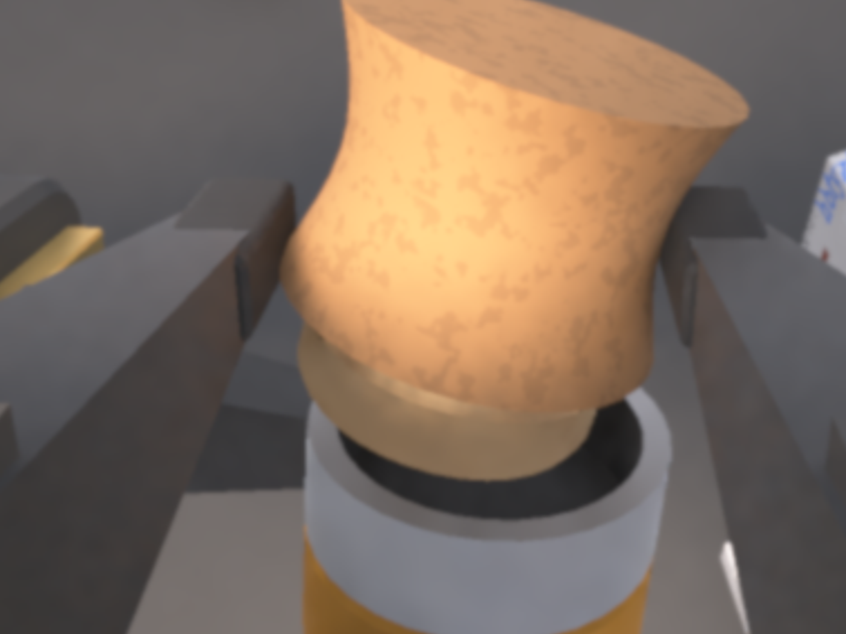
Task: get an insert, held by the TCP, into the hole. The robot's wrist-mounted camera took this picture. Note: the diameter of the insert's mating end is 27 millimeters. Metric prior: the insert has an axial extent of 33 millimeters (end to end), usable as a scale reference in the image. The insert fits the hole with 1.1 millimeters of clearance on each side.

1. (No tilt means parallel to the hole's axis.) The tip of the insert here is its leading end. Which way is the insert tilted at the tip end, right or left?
Left
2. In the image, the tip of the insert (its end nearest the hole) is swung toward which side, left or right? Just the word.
left
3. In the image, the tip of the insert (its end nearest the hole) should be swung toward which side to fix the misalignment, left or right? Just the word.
right
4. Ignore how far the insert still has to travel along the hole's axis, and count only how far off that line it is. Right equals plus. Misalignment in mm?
-4.6 mm
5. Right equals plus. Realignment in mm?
4.6 mm
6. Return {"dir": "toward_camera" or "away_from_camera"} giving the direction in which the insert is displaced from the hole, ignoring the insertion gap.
{"dir": "toward_camera"}
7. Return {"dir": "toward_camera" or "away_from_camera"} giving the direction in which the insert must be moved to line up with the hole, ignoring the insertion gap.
{"dir": "away_from_camera"}
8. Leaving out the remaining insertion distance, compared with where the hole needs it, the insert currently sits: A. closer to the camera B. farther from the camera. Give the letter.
A
